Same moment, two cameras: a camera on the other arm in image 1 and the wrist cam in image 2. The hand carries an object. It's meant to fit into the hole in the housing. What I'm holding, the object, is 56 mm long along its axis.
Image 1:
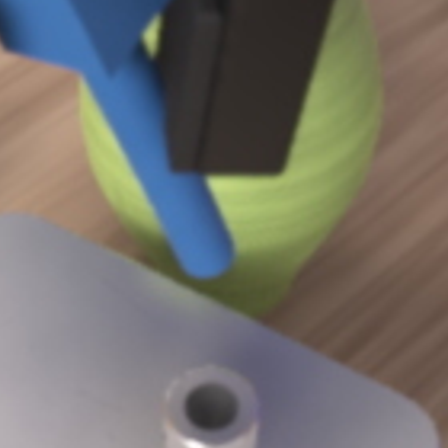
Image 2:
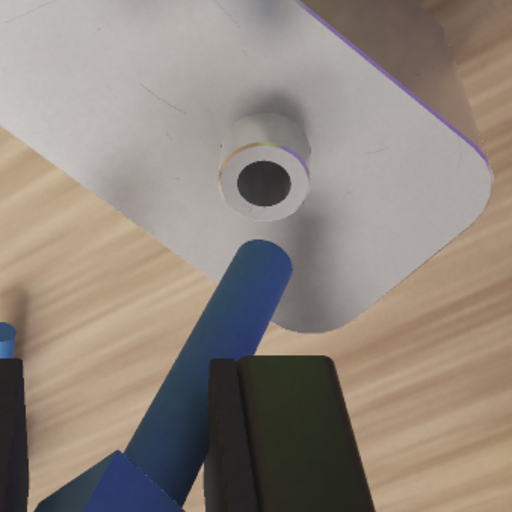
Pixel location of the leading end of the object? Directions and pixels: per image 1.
(207, 252)

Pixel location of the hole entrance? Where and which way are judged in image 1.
(211, 406)

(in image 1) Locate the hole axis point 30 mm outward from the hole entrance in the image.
(213, 279)

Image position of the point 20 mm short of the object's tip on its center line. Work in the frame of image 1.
(157, 148)

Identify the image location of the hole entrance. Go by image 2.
(264, 183)

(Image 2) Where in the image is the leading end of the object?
(263, 264)

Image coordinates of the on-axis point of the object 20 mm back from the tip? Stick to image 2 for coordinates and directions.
(205, 376)

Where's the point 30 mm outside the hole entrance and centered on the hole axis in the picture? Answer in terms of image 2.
(258, 318)

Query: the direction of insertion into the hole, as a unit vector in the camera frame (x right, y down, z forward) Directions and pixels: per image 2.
[0.14, -0.50, 0.86]

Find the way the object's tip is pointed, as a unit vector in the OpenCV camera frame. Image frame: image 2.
[0.39, -0.48, 0.79]

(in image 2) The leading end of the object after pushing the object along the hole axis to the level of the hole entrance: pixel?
(267, 148)

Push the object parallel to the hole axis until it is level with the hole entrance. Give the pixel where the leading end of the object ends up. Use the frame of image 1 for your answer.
(207, 370)

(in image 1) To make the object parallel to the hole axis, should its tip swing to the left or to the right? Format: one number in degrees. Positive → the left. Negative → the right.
+15

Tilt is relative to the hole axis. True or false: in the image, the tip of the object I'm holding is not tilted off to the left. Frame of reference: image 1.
True

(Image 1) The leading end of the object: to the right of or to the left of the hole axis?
left

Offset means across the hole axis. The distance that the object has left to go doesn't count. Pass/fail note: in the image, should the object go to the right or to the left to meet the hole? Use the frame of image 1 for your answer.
To the right

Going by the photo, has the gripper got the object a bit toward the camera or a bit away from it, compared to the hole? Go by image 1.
A bit away from the camera, 5.6 mm.

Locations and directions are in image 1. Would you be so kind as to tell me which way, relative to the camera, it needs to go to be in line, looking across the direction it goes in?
Toward the camera

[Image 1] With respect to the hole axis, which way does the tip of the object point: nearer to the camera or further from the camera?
further

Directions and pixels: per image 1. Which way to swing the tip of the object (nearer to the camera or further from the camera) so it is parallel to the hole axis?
nearer
